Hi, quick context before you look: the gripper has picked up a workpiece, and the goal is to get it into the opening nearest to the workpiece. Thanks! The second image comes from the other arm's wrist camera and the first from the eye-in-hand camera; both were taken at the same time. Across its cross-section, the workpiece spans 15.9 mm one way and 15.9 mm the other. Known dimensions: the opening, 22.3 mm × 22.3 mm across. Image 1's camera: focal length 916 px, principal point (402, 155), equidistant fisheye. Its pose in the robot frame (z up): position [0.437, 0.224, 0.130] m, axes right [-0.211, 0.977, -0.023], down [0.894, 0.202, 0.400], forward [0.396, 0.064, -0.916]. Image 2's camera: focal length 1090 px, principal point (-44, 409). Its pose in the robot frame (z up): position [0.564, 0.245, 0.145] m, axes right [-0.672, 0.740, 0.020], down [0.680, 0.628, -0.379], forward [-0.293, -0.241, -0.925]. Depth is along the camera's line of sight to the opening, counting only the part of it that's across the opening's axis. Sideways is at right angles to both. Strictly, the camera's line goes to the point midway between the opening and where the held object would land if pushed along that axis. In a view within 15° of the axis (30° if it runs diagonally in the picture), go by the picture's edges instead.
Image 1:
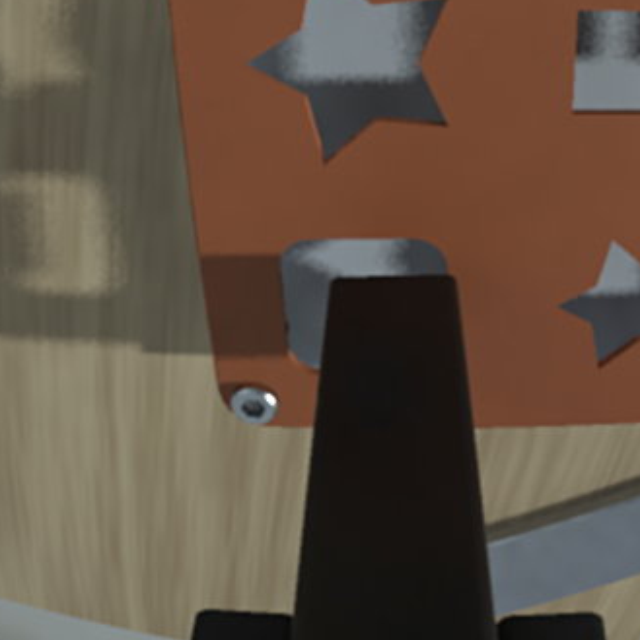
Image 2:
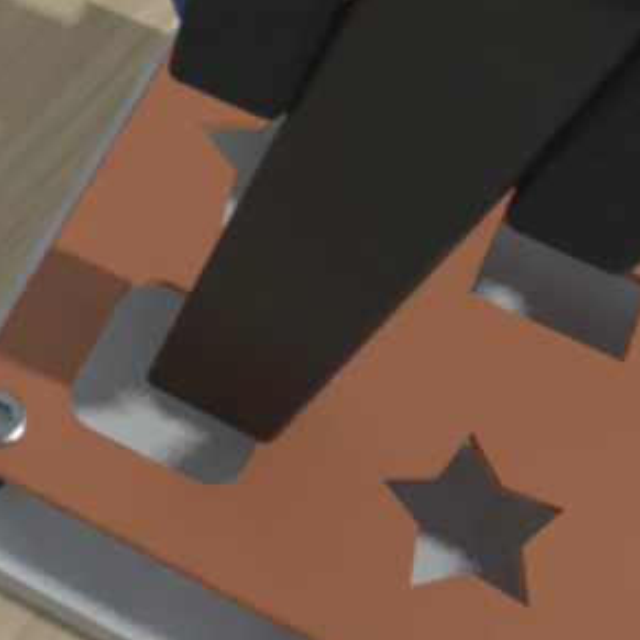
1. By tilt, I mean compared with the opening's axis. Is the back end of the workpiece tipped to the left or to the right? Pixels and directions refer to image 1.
right

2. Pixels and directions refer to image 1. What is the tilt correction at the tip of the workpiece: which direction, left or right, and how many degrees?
Right, 2°

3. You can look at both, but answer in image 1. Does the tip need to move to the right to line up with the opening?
no
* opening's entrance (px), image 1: (364, 311)
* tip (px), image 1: (394, 327)
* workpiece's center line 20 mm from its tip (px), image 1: (394, 428)
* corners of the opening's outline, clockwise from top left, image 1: (276, 239), (448, 238), (447, 376), (289, 375)
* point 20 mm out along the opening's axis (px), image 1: (354, 404)
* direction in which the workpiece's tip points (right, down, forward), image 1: [-0.01, -0.39, 0.92]
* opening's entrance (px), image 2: (181, 377)
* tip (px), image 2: (234, 359)
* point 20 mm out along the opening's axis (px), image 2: (223, 298)
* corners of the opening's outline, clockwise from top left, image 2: (137, 266), (304, 345), (230, 499), (56, 410)
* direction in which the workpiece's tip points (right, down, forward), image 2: [-0.05, 0.37, 0.93]
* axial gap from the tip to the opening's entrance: 6.5 mm
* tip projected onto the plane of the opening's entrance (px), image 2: (220, 381)
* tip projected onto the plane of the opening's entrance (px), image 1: (396, 300)
